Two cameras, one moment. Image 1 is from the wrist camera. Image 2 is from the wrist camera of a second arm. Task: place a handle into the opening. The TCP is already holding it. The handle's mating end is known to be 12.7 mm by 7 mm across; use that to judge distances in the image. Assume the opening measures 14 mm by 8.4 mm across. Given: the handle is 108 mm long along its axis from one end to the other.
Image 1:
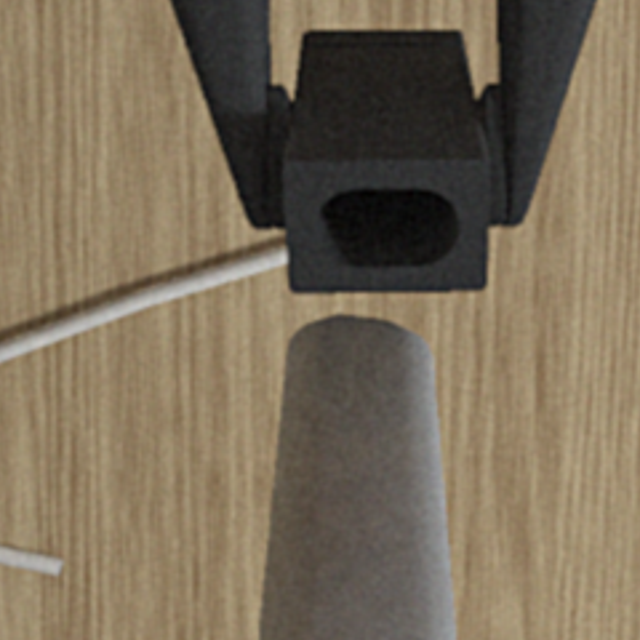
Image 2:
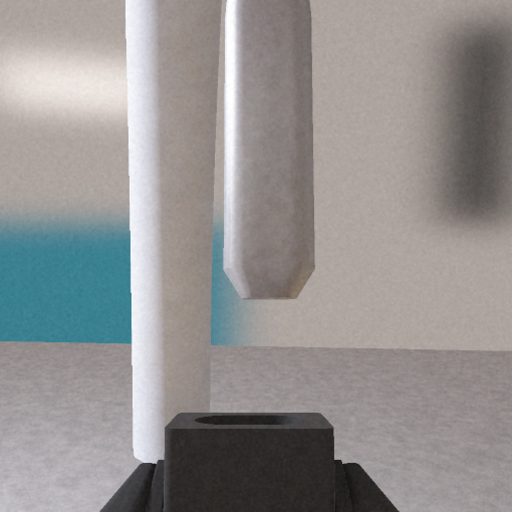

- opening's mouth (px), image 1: [387, 228]
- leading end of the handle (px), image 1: [359, 337]
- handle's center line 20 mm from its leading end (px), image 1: [359, 461]
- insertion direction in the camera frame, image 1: [-0.02, -0.45, 0.89]
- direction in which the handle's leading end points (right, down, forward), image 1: [-0.02, -0.45, 0.89]
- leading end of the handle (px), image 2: [269, 298]
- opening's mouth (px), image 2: [249, 419]
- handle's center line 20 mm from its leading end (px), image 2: [268, 157]
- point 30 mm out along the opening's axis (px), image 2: [249, 190]
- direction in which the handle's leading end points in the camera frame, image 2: [0.00, 0.99, -0.12]
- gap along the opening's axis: 15.7 mm
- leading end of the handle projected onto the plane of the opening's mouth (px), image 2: [269, 415]
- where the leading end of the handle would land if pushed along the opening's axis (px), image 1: [360, 261]
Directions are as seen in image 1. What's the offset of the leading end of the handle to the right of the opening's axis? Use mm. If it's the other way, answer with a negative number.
-2.7
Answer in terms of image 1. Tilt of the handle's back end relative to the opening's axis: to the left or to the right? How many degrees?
0°
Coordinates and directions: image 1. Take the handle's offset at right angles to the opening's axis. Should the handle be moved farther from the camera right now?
No
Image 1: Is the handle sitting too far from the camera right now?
Yes
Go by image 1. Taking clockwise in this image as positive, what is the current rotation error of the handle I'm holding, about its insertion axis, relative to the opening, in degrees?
+9°
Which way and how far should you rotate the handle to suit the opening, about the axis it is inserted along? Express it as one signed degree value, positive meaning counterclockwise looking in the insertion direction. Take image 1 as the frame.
+9°
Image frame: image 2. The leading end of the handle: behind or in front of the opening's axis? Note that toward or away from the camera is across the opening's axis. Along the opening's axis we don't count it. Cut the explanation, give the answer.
behind
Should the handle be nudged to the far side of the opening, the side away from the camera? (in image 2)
No
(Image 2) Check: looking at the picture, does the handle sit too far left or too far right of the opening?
Too far right
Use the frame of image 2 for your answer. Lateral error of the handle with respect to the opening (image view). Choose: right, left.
Right
